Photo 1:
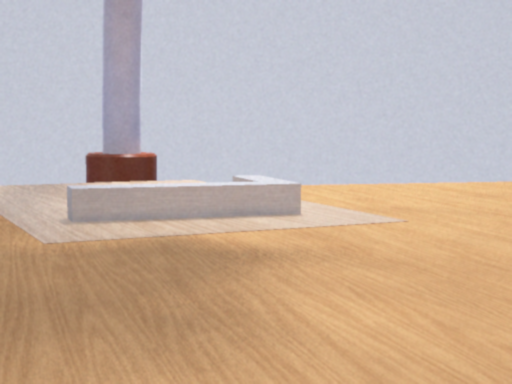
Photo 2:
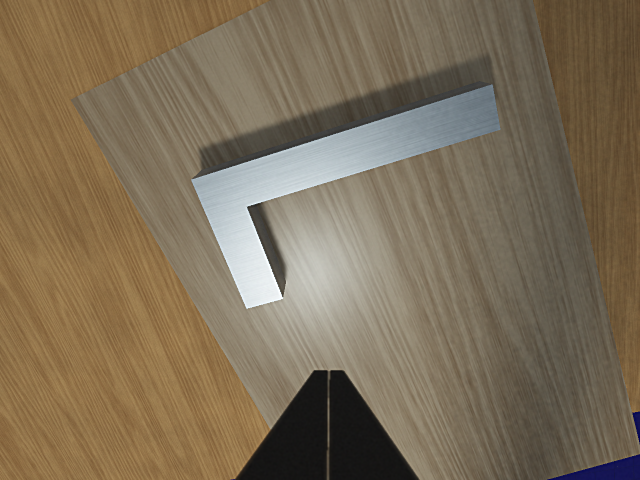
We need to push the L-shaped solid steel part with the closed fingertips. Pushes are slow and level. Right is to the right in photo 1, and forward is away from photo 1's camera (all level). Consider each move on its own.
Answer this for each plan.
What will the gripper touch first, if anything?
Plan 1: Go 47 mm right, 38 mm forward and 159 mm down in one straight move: The L-shaped solid steel part
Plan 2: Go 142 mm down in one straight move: Nothing
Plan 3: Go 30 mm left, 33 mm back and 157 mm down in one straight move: The L-shaped solid steel part
